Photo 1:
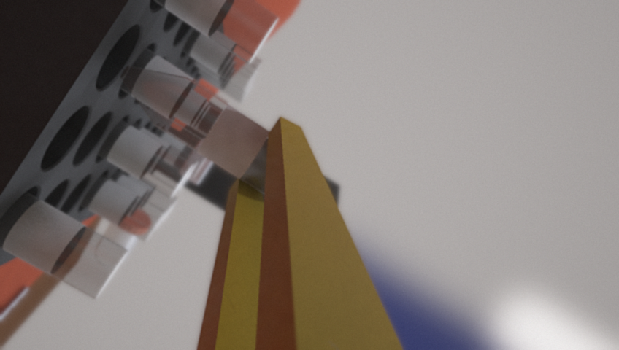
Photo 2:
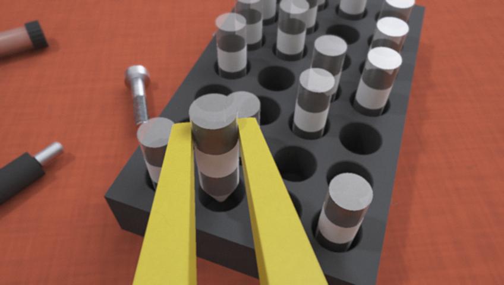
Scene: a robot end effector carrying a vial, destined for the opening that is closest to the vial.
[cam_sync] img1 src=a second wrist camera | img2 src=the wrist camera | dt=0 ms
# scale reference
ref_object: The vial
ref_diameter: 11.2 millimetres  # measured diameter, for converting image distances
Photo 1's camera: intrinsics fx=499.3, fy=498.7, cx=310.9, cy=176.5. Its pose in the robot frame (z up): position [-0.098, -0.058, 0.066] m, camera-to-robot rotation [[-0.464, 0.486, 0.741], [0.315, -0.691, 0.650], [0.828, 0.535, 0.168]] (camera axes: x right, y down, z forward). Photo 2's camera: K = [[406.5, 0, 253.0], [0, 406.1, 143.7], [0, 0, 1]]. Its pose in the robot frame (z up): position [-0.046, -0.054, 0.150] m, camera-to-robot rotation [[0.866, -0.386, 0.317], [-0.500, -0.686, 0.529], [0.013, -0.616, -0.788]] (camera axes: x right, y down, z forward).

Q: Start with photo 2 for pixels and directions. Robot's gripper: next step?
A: Shift the vial 4.3 mm further from the camera. Then push it straight in.
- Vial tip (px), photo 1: [124, 71]
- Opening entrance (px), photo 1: [120, 58]
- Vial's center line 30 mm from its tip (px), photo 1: [258, 157]
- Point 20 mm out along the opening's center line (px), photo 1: [208, 114]
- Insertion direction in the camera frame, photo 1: [-0.83, -0.53, -0.17]
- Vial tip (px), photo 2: [220, 197]
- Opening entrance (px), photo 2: [221, 190]
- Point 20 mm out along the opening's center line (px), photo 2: [217, 153]
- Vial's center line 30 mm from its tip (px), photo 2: [215, 134]
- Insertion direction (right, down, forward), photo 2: [-0.01, 0.62, 0.79]
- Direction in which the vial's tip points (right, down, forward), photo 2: [-0.02, 0.62, 0.78]
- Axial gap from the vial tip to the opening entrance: 3.1 mm
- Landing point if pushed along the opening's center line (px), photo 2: [221, 202]
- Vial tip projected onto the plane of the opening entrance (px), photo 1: [110, 62]
